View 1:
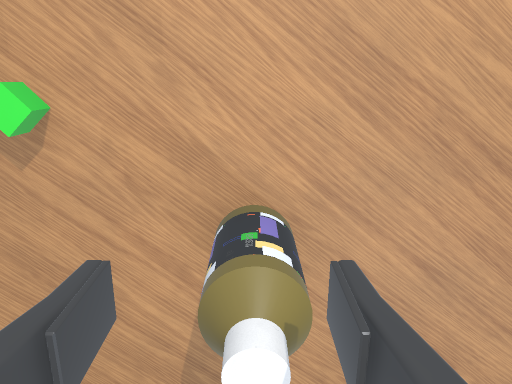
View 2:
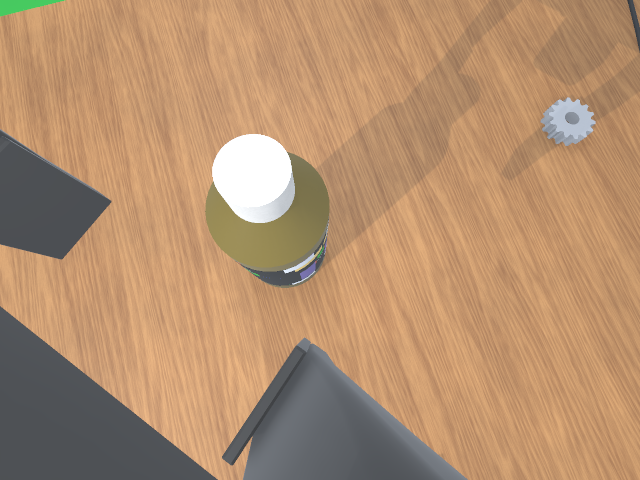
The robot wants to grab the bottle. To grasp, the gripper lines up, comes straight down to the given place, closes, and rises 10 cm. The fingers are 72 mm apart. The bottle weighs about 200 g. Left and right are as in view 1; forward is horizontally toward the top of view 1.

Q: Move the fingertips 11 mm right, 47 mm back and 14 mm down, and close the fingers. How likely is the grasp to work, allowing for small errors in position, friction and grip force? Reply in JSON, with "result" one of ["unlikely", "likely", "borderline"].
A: {"result": "borderline"}

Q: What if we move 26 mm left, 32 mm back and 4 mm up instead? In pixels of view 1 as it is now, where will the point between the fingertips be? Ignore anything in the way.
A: (148, 378)

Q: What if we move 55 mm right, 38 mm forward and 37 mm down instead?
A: (361, 155)

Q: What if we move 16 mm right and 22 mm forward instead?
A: (268, 228)

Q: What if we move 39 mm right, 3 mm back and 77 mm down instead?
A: (307, 218)

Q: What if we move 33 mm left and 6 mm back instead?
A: (126, 307)

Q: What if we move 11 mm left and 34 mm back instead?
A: (192, 373)

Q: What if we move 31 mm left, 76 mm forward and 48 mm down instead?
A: (146, 57)
